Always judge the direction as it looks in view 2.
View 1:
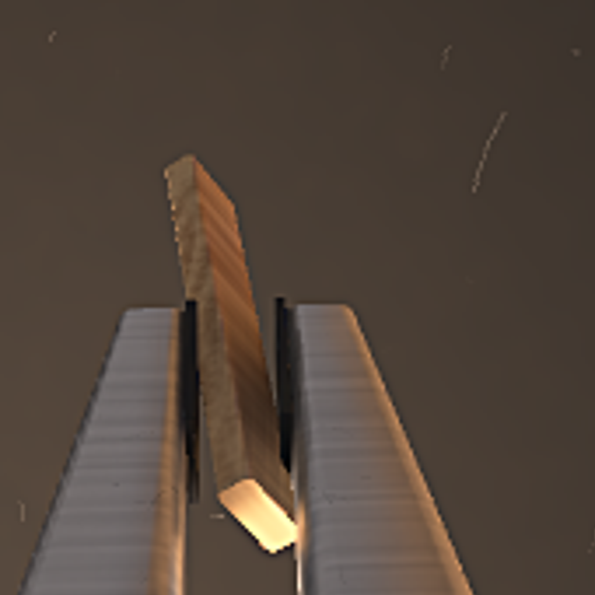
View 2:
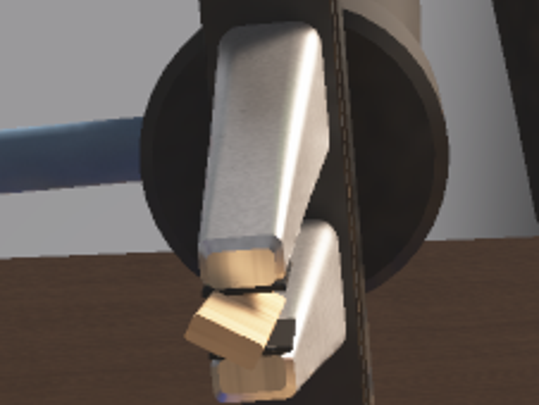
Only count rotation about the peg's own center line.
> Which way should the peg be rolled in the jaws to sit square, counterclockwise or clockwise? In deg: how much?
31 degrees counterclockwise
